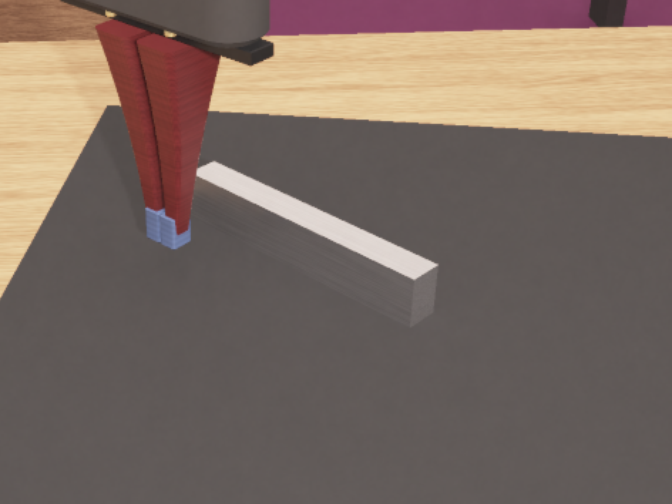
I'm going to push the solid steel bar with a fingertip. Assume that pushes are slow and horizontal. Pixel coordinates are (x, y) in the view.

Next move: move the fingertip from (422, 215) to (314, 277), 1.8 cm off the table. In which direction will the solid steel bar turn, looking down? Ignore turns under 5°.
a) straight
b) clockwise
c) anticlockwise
b
